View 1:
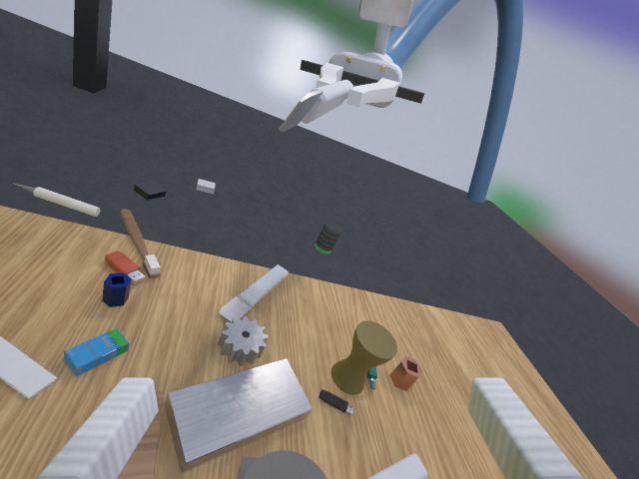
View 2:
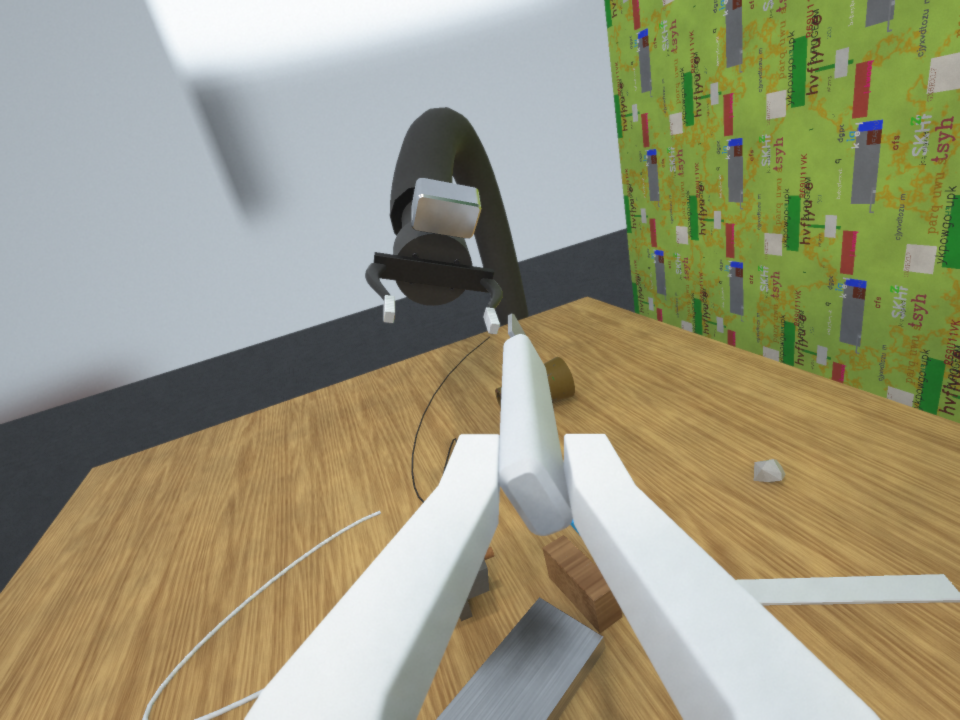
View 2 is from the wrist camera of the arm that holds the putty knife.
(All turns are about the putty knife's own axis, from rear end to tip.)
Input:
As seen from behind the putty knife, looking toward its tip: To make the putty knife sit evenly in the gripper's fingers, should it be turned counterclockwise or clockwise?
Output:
Clockwise
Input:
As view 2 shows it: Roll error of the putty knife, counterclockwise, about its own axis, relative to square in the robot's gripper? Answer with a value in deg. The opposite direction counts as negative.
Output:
28.1
